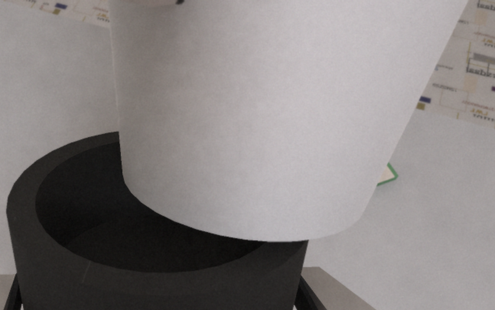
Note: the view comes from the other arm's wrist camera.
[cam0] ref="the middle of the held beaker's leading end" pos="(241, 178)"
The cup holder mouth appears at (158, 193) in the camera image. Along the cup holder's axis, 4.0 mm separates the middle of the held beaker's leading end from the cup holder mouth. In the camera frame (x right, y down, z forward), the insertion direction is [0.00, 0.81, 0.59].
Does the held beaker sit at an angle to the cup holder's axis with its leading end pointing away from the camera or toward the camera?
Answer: Toward
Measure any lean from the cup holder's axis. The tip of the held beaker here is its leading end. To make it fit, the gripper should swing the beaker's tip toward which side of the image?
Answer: Right
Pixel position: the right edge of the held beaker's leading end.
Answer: (361, 192)
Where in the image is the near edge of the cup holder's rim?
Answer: (144, 272)
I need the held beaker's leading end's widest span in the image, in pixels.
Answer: 243 px
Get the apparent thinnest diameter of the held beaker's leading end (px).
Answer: 100 px
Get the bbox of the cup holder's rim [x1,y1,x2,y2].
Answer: [35, 138, 283, 272]
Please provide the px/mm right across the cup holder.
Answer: 4.3
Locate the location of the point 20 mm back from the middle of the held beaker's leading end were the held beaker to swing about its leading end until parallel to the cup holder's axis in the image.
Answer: (251, 94)
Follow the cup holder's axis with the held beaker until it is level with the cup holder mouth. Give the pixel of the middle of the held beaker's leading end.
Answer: (239, 193)
